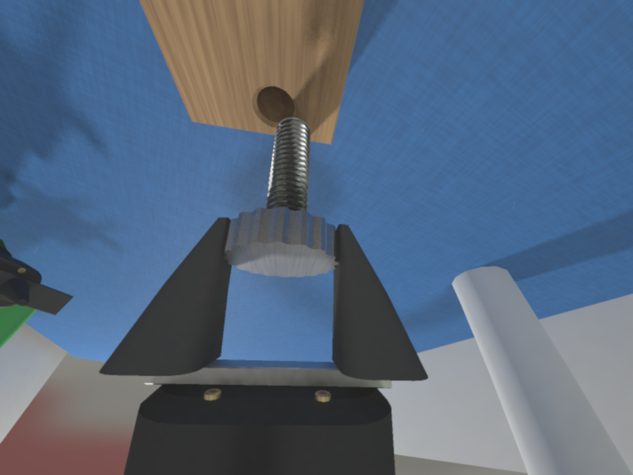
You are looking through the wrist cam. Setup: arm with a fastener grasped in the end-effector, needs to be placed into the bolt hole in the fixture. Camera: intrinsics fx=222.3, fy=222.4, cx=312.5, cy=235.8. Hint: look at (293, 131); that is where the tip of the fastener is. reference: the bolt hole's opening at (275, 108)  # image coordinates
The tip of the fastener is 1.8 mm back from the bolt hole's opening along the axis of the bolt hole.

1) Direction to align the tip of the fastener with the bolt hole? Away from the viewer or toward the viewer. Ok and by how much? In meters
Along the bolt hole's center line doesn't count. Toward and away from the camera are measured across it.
toward, 0.0083 m

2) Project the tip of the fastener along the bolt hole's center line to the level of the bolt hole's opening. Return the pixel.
(294, 128)

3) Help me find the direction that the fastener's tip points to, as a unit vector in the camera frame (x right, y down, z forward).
[0.03, -0.91, 0.41]

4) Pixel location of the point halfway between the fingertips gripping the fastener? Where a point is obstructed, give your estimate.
(285, 226)

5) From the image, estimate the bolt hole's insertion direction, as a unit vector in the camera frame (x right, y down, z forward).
[0.11, -0.90, 0.43]

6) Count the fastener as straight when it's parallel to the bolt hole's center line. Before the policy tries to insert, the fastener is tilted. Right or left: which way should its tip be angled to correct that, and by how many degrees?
Right, 5 degrees

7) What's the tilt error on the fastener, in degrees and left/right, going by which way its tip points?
5° left

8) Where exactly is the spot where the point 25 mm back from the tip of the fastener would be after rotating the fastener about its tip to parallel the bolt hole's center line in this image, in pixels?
(286, 164)
